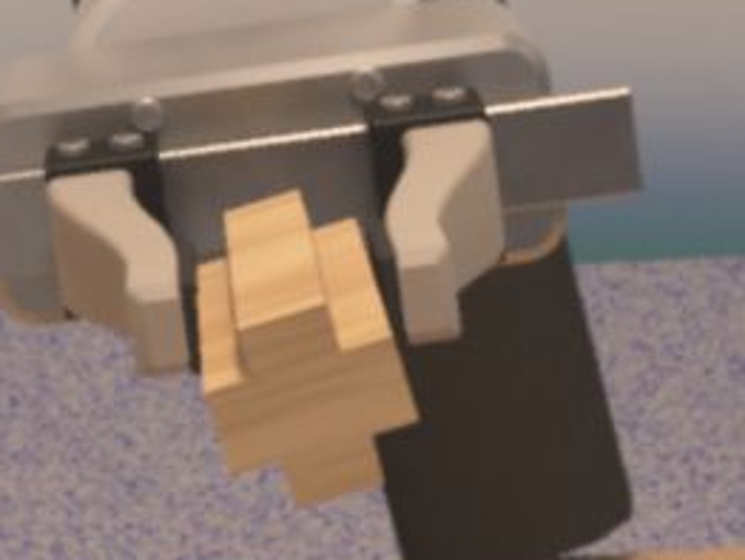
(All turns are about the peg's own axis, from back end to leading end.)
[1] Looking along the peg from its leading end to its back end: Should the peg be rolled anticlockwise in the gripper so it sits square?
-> No
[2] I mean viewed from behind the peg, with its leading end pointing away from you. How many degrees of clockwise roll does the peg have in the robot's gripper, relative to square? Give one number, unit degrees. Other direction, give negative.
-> 10
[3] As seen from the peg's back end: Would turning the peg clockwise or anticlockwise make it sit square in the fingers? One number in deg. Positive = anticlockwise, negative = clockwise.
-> 10
